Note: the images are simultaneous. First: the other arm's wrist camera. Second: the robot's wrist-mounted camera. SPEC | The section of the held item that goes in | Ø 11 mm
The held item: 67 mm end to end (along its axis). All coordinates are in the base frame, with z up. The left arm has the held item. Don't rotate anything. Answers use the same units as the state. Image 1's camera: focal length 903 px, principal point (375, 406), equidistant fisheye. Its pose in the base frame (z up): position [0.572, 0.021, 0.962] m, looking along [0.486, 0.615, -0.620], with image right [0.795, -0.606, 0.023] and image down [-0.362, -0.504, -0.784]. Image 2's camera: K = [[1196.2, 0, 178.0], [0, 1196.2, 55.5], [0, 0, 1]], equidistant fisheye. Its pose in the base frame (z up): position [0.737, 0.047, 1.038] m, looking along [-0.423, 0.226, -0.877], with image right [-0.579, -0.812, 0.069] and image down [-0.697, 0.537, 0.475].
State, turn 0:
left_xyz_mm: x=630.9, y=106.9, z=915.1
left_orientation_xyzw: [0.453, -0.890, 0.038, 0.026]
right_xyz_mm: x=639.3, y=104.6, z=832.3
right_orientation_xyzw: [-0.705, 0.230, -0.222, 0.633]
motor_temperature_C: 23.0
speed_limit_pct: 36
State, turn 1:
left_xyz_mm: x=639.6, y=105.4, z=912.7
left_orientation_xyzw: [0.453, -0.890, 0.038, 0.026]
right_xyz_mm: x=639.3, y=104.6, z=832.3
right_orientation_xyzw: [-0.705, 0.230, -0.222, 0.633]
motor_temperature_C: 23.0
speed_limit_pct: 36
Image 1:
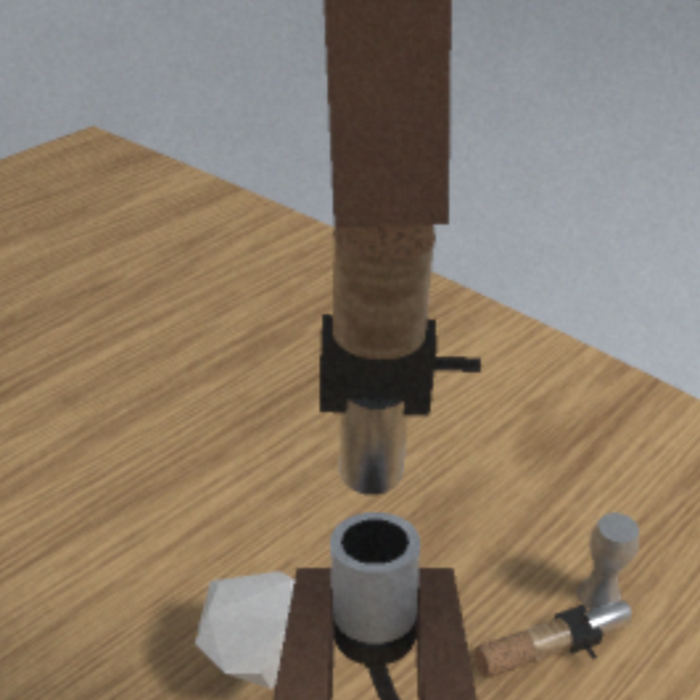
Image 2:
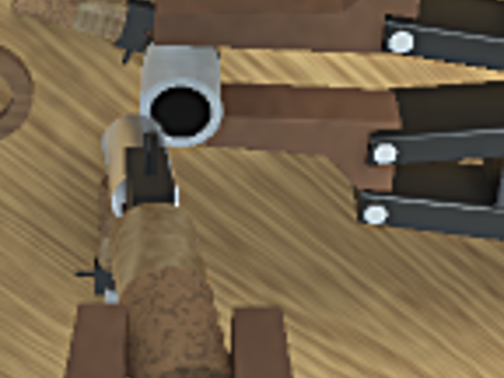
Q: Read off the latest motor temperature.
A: 23.0 C
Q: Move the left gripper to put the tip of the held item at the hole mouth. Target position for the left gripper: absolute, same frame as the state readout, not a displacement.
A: x=634.9, y=97.8, z=905.2
